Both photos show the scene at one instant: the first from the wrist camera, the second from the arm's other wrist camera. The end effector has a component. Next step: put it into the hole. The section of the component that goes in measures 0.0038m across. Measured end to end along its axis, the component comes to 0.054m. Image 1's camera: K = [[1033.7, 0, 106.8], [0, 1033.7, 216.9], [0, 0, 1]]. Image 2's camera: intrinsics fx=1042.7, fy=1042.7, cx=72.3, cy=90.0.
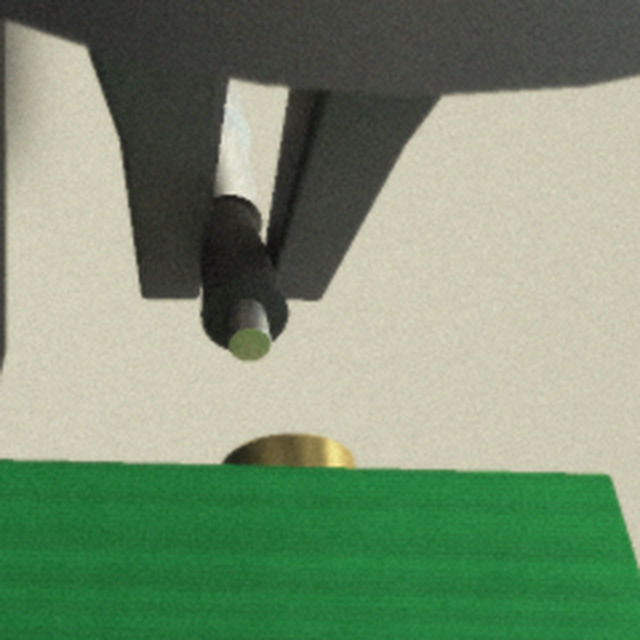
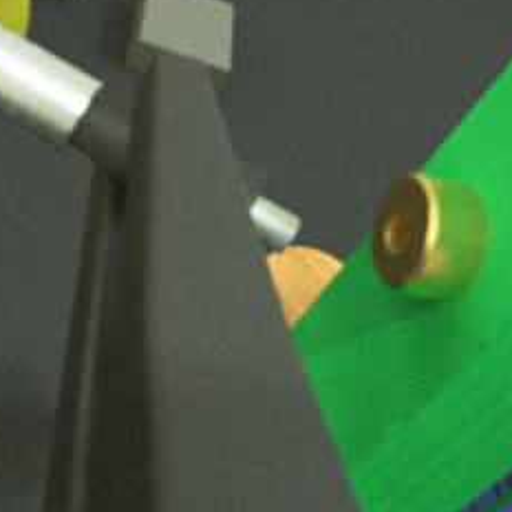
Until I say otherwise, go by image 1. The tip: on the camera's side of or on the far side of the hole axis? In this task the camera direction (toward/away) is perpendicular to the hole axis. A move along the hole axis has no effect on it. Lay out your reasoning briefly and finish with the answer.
Image 1: tip at x=250, y=345, hole at x=287, y=461
Image 2: tip at x=289, y=237, hole at x=399, y=229
Let g be the gap along the axis, d the offset away from image 1's camera, and s the offset to the right in image 1
s ≈ -2.2 mm
In image 1 it looks 9.9 mm out along the axis: 0.9 g - 0.43 d - 0.01 s = 9.9
In image 2 it looks 3.0 mm across the axis (down is positive): -0.83 d - 0.56 s = 3.0
Solving: g = 10.0 mm, d = -2.1 mm
=> camera's side

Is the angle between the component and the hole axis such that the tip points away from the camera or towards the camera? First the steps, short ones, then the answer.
Tip at x=250, y=345
30 mm back along its center line: x=221, y=189
If it were straight, that would be at x=230, y=98
The difference has a component of 72.7 px away from the camera
At about 6.25 px/mm, that's 72.7 / 6.25 = 11.6 mm
Its tail end leans asin(11.6 / 30) = 23° that way, so its tip points towards the camera
=> towards

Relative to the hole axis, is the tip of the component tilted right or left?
right
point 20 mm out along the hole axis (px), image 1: x=267, y=263
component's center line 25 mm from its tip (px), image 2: x=50, y=99
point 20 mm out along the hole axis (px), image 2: x=195, y=180
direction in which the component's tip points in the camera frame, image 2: [0.86, 0.50, -0.11]
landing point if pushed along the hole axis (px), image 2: x=388, y=261
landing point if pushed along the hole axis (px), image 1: x=258, y=451
